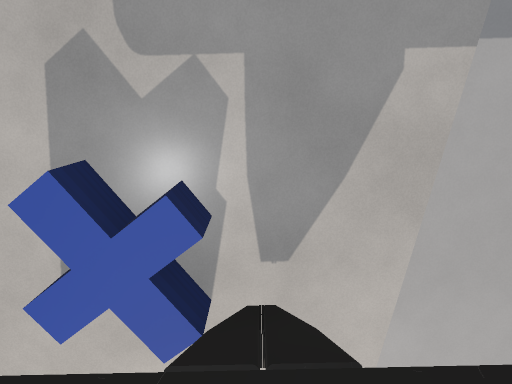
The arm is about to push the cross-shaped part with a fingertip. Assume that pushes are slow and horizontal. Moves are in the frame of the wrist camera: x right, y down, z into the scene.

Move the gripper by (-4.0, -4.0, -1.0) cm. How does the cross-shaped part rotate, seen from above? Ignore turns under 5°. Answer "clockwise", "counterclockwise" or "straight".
counterclockwise

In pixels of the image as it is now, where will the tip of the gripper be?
(158, 229)

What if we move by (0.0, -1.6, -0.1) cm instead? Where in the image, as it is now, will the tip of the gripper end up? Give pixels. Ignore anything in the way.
(261, 284)

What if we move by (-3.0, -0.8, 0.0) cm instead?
(190, 303)

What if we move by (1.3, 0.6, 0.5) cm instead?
(291, 332)
